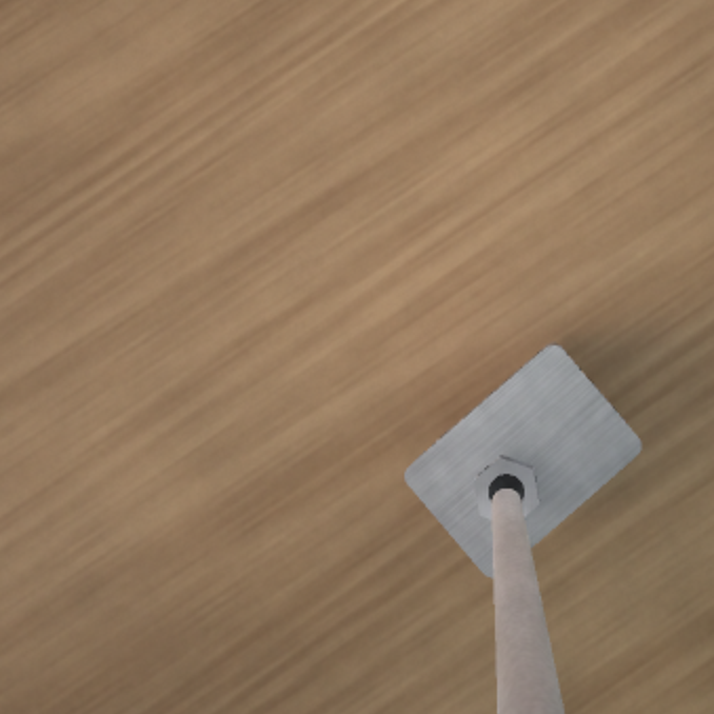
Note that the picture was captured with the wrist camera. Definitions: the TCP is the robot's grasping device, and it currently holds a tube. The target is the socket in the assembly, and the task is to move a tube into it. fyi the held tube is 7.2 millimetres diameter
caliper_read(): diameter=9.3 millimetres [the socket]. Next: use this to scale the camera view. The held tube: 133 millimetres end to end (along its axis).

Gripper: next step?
Swing the tube's back end 6 deg left, pivoting on its tip. Move the tube 0.9 mm towards the camera. Then push it straight in.
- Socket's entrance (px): (506, 492)
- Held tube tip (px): (506, 502)
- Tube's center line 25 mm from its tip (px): (510, 536)
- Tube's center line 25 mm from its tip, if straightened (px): (497, 536)
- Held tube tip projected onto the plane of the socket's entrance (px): (508, 496)
